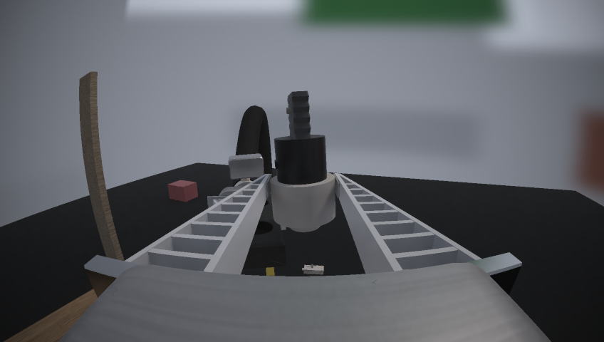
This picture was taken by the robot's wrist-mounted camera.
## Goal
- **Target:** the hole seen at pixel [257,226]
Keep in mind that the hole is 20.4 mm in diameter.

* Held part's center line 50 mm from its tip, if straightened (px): (304, 142)
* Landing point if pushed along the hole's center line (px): (305, 230)

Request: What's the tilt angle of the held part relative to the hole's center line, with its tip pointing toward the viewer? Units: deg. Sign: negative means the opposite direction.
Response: +1.2
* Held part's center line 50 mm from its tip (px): (299, 142)
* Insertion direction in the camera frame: [0.01, 0.97, 0.23]
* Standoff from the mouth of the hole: 4 mm
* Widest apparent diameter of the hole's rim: 32 px
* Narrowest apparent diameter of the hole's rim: 14 px

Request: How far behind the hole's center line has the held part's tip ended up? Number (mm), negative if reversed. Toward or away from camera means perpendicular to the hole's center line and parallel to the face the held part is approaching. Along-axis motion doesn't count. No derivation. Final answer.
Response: -8

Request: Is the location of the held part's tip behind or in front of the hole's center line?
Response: In front

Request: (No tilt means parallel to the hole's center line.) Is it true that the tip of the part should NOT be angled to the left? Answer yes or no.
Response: no

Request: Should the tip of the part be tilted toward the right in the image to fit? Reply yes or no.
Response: no
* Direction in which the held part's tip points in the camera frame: [0.06, 0.97, 0.21]
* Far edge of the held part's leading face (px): (303, 219)
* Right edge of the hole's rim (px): (273, 226)

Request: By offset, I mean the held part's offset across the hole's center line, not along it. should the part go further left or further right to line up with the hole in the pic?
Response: further left

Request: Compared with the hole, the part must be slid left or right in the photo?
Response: Left
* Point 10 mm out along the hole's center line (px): (256, 212)
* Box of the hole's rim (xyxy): [241, 220, 273, 234]
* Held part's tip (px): (305, 225)
